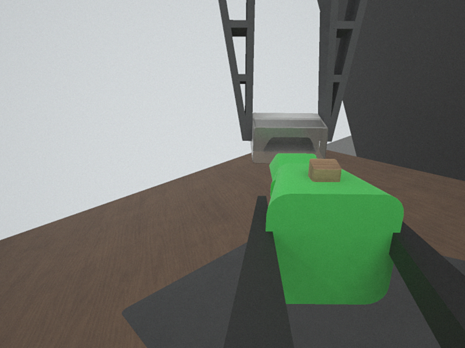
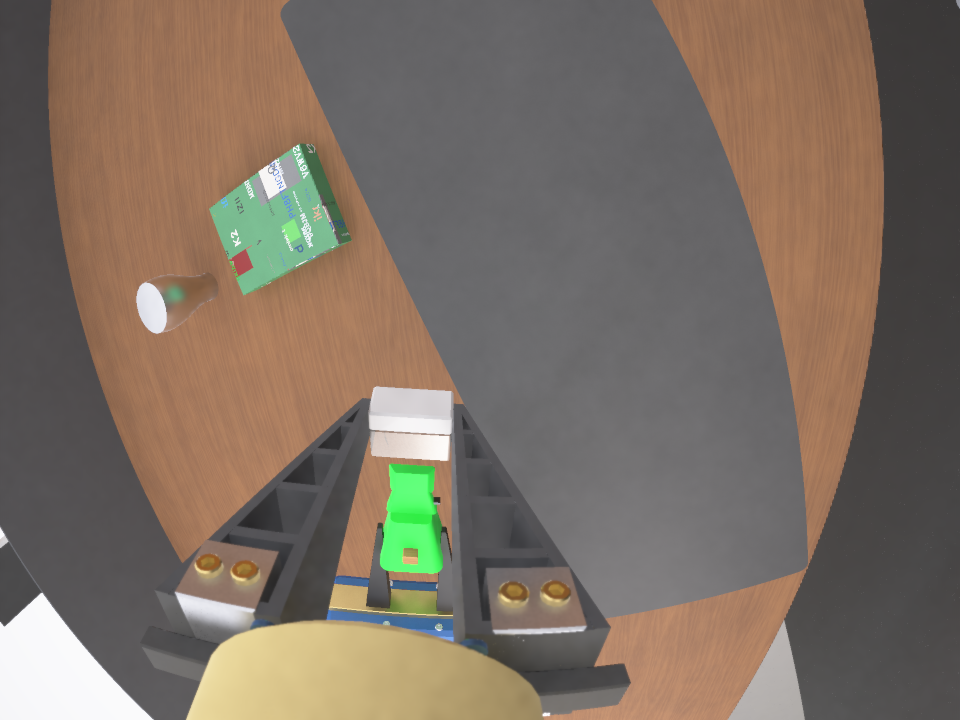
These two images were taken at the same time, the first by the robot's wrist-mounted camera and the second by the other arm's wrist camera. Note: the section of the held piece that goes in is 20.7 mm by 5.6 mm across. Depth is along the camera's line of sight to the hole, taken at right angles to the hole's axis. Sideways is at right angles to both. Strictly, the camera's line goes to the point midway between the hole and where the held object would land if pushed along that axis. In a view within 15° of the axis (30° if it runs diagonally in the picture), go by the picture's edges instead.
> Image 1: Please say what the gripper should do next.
It's lined up and straight, so push it straight in.
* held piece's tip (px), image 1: (295, 159)
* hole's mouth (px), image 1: (290, 146)
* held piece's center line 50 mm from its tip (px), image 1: (319, 223)
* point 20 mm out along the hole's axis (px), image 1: (296, 163)
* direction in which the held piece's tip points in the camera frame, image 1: [0.00, -0.40, 0.91]
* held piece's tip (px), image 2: (411, 469)
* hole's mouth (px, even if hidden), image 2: (411, 444)
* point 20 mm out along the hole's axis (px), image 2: (411, 474)
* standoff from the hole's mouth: 1.61 cm
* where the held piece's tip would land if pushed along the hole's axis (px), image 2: (411, 444)
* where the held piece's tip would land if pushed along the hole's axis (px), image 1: (290, 146)
